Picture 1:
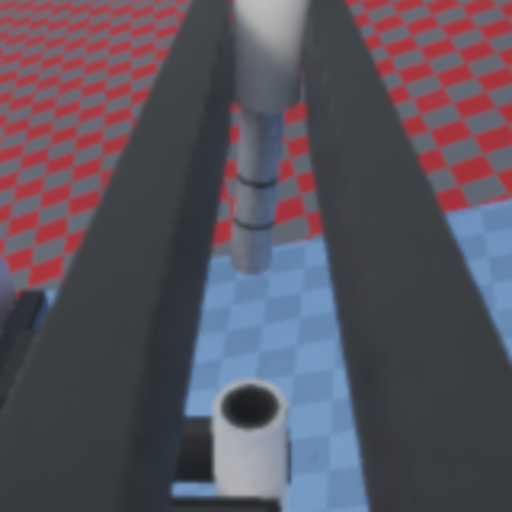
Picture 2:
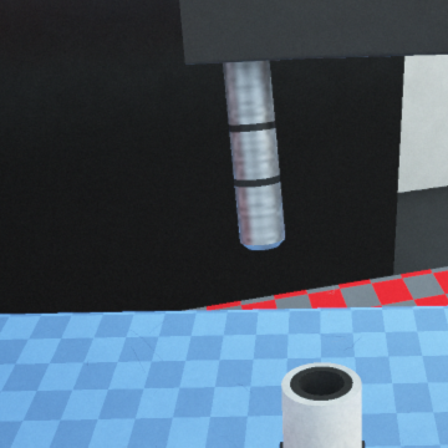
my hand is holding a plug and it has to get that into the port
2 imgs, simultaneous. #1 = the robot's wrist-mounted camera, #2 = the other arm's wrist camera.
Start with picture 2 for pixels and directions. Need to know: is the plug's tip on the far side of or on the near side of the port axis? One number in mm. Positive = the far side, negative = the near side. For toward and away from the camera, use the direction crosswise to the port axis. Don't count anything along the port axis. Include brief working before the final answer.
Picture 2: tip at [263, 245], port at [321, 382]
Picture 1: tip at [250, 267], port at [250, 406]
Let g be the gap along the axis, d the offset away from picture 2's camera, and s the offset to the right in picture 2
s ≈ -7.9 mm
In picture 2 it looks 18.3 mm out along the axis: 0.86 g + 0.51 d + 0.02 s = 18.3
In picture 1 it looks 0.3 mm across the axis (right is positive): 1.0 d - 0.08 s = 0.3
Solving: g = 21.7 mm, d = -0.3 mm
=> -0.3
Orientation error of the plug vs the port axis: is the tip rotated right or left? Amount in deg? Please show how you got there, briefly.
Tip at [263, 245]
20 mm back along its center line: [250, 104]
If it were straight, that would be at [259, 104]
The difference has a component of 9.4 px left
At about 7.37 px/mm, that's 9.4 / 7.37 = 1.3 mm
Its rear end leans asin(1.3 / 20) = 4° that way, so its tip points right
=> Right, 4°
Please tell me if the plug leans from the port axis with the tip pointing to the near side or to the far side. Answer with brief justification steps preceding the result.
Tip at [263, 245]
20 mm back along its center line: [250, 104]
If it were straight, that would be at [259, 104]
The difference has a component of 1.4 px to the far side
At about 0.93 px/mm, that's 1.4 / 0.93 = 1.5 mm
Its rear end leans asin(1.5 / 20) = 4° that way, so its tip points to the near side
=> Near side
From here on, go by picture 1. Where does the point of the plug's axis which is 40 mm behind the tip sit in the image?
[269, 32]
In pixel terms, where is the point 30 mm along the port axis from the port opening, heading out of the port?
[247, 258]
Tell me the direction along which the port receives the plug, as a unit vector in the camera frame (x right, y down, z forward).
[0.00, 0.88, 0.48]
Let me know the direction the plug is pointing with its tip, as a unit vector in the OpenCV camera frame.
[-0.08, 0.90, 0.43]
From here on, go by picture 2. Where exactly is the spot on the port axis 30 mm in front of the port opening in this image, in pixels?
[318, 186]
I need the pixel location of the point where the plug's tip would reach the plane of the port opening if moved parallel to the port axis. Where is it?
[267, 386]
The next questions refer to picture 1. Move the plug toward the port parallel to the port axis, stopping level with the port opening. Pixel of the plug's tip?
[251, 369]
